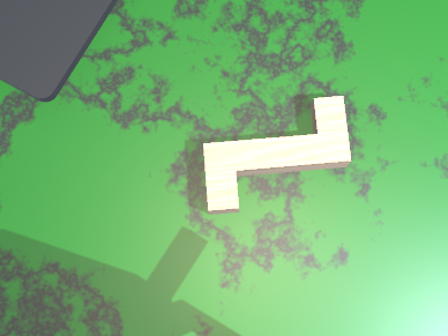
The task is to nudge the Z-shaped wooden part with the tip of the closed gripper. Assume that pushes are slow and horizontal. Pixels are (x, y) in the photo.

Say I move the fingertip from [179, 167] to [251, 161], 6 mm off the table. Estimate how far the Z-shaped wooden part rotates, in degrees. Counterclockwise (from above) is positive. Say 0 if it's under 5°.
0
